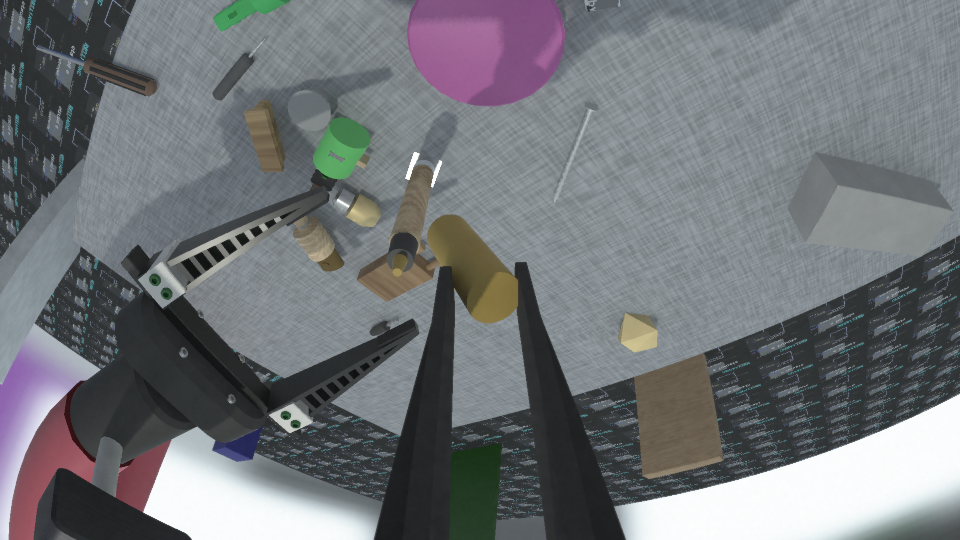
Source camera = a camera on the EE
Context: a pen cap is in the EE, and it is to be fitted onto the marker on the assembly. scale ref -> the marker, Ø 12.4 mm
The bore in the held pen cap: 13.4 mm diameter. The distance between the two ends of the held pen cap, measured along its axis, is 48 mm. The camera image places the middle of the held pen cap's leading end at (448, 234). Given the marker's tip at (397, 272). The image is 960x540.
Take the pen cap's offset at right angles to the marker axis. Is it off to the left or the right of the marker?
right
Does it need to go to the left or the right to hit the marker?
left
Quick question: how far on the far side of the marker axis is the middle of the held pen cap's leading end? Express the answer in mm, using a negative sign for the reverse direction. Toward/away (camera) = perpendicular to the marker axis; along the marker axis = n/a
-21.1
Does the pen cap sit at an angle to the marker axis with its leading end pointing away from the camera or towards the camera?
away
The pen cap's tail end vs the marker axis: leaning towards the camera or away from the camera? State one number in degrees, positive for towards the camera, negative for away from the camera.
+6
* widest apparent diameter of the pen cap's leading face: 44 px
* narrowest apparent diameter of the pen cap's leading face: 39 px
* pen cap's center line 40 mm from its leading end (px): (485, 285)
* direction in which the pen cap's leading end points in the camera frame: [-0.33, -0.44, 0.84]
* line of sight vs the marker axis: 32 deg
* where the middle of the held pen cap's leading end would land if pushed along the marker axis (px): (448, 231)
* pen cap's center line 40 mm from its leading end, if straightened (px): (444, 295)
